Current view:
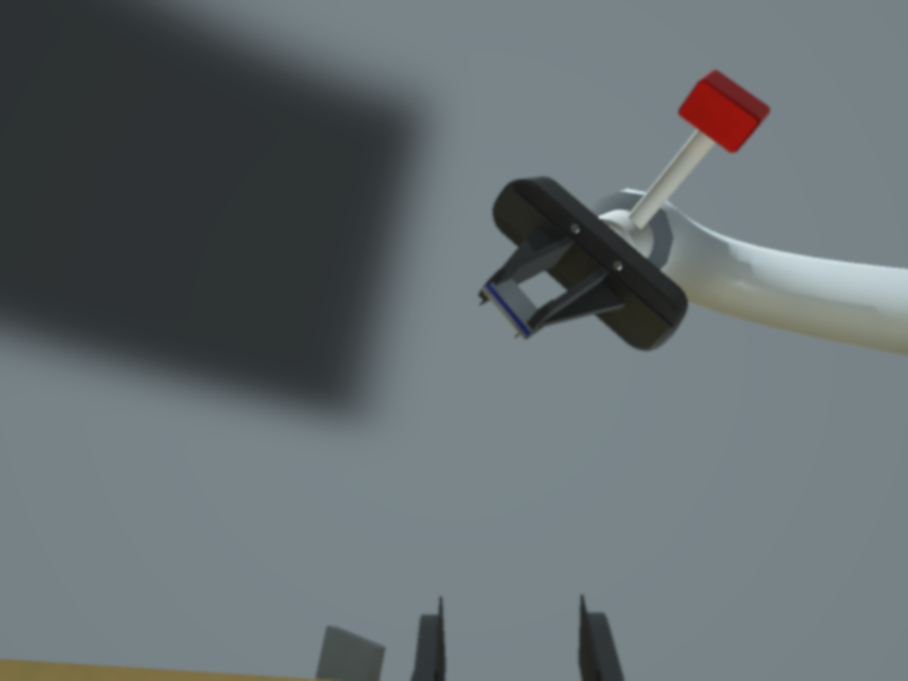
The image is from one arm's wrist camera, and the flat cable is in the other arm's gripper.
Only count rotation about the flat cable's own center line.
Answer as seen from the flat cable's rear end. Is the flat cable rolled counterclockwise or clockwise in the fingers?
counterclockwise
